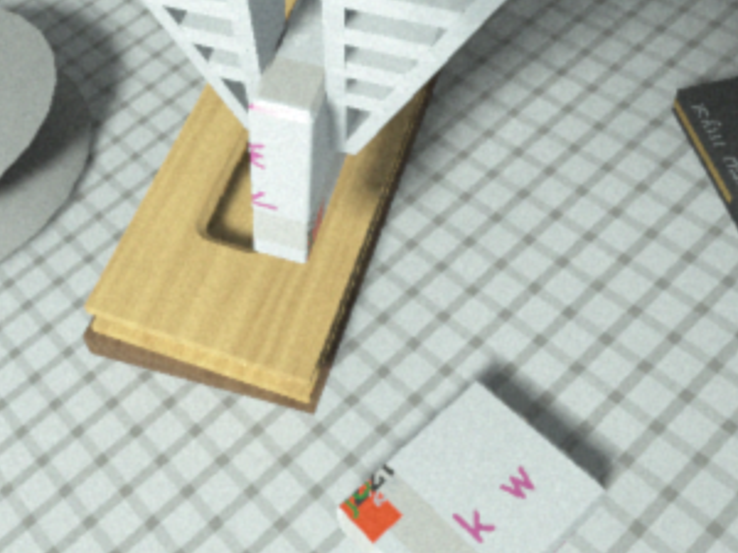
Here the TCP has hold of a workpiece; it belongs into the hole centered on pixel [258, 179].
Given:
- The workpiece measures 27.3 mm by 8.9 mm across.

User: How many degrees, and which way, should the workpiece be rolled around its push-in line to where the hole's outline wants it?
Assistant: 2° clockwise.

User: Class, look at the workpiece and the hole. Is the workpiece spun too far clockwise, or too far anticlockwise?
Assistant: anticlockwise

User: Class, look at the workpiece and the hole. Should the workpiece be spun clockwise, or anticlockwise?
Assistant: clockwise

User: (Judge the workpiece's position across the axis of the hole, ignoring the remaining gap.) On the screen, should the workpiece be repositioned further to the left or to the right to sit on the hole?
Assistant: It should be repositioned further to the left.

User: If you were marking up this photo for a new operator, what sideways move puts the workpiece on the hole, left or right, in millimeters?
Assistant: Left, 8.4 mm

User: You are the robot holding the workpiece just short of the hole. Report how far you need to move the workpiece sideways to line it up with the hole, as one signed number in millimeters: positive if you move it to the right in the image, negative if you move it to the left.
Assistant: -8.4 mm

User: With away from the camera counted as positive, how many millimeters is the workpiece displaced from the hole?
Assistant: -23.0 mm
